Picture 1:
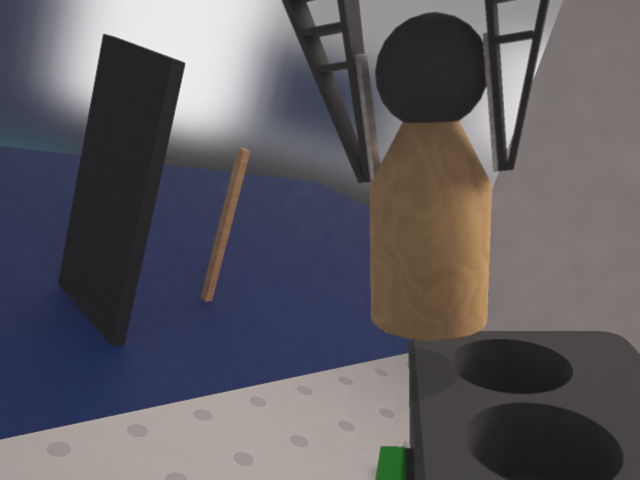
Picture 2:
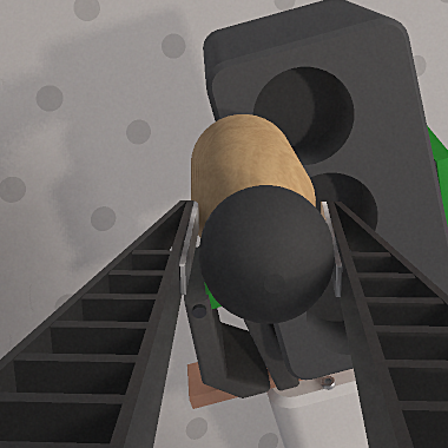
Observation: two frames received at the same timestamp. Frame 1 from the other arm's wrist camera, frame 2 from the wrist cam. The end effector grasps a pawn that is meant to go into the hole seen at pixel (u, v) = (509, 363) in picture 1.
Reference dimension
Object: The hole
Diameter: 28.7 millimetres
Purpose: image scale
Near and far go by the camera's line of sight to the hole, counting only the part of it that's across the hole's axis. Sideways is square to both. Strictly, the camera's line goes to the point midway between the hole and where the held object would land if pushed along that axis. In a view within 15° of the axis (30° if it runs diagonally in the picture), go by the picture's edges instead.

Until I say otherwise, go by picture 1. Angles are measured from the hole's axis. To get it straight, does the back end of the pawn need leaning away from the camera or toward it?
Toward the camera

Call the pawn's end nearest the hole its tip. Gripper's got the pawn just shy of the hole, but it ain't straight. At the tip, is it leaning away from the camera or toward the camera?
Toward

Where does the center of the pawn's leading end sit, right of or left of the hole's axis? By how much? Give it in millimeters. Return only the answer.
19.3 mm left

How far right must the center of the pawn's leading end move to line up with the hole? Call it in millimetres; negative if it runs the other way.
19.3

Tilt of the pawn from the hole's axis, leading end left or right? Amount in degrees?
1° left

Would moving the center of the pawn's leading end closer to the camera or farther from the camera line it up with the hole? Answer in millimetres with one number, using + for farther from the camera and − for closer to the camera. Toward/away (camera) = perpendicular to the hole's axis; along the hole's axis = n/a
6.3

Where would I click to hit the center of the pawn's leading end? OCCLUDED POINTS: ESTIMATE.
(428, 319)

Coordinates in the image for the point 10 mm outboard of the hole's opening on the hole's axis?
(511, 326)

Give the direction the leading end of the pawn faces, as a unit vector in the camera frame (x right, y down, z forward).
[0.03, 0.97, 0.23]

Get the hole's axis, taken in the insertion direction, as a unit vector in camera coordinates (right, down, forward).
[0.05, 0.96, 0.27]

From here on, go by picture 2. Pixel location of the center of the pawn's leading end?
(242, 163)

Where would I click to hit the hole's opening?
(303, 116)

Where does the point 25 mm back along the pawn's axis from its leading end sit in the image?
(250, 195)

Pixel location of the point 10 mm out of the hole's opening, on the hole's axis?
(309, 126)

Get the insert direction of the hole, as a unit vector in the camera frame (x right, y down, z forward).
[-0.04, -0.24, 0.97]

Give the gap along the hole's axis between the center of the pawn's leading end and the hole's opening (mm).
13.5

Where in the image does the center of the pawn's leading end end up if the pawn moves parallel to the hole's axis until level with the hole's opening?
(238, 148)

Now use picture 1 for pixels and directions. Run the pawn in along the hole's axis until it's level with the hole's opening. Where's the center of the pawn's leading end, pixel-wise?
(428, 370)
